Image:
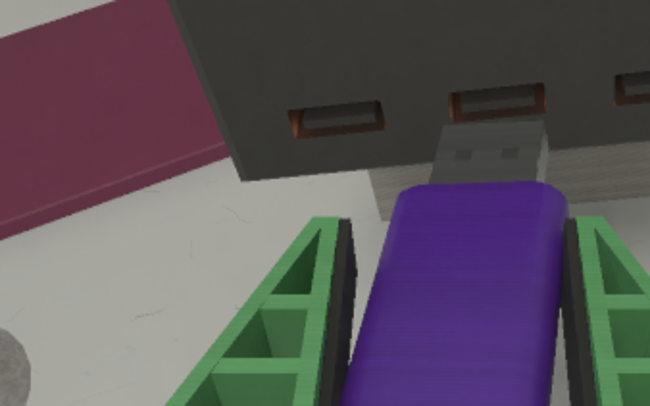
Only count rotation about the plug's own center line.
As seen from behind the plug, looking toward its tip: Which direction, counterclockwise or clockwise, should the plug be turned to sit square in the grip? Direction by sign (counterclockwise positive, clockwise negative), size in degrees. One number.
-11

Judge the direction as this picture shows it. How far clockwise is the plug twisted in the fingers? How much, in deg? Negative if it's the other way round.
-11

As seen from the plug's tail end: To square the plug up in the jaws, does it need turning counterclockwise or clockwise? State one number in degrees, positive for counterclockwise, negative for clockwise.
-11

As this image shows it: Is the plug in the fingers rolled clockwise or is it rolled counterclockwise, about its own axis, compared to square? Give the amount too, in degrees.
11° counterclockwise
